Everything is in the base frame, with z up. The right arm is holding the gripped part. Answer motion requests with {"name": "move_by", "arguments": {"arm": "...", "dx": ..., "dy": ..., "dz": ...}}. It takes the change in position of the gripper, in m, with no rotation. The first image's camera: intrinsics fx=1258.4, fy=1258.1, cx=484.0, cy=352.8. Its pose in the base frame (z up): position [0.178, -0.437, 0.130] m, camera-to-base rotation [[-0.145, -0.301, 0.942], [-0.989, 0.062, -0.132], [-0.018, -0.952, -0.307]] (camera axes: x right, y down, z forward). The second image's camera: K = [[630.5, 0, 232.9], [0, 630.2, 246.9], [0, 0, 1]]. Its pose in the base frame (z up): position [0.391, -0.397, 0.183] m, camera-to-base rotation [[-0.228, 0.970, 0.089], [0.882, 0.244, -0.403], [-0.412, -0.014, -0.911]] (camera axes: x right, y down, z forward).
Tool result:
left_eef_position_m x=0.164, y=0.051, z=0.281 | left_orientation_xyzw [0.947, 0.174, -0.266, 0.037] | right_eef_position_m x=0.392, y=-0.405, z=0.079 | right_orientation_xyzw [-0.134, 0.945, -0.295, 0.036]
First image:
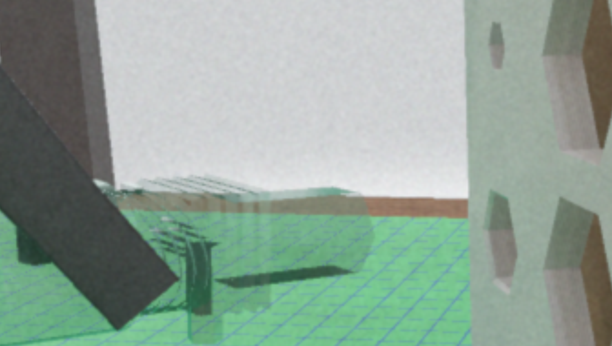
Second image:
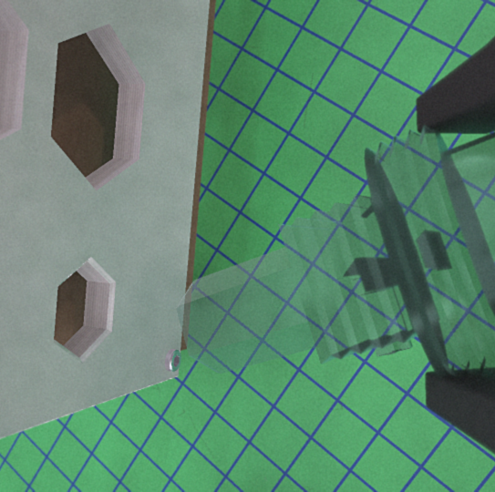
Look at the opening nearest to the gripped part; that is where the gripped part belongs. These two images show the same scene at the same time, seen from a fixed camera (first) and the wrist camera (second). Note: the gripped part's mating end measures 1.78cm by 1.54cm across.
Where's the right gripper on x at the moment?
0.392
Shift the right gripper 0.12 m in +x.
{"name": "move_by", "arguments": {"arm": "right", "dx": 0.120, "dy": 0.000, "dz": 0.000}}
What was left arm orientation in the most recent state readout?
[0.947, 0.174, -0.266, 0.037]
